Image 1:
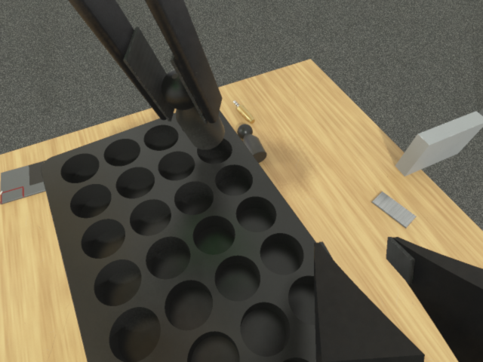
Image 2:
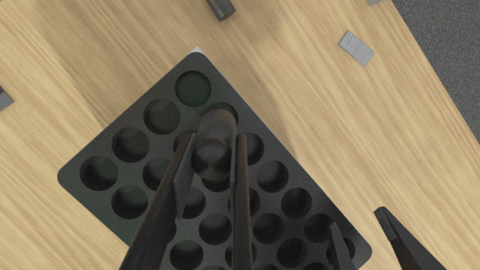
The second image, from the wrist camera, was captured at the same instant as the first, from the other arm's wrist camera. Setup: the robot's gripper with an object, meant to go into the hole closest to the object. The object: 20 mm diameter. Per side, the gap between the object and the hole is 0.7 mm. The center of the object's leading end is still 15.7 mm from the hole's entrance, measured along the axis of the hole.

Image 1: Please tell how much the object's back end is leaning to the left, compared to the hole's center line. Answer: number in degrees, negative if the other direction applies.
13

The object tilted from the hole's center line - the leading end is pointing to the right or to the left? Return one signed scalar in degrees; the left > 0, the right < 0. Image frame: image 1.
-13

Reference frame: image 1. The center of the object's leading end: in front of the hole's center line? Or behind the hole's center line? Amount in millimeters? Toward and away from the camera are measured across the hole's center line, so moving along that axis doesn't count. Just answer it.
In front, 1.2 mm

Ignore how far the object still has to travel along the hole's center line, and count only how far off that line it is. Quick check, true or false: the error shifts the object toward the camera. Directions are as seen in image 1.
True

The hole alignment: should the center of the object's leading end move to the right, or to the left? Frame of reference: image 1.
Right

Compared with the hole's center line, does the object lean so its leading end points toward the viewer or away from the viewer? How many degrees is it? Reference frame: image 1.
Away, 12°
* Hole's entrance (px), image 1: (214, 149)
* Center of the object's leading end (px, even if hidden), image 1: (207, 134)
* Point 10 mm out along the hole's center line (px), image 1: (213, 138)
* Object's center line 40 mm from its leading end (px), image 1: (182, 90)
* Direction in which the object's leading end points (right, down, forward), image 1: [0.18, 0.36, 0.92]
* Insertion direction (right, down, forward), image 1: [-0.01, 0.56, 0.83]
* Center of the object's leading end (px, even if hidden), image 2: (218, 125)
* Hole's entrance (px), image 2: (221, 119)
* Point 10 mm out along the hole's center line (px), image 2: (222, 121)
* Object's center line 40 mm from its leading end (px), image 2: (212, 158)
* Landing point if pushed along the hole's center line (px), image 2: (216, 123)
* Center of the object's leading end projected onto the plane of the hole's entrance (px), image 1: (209, 151)
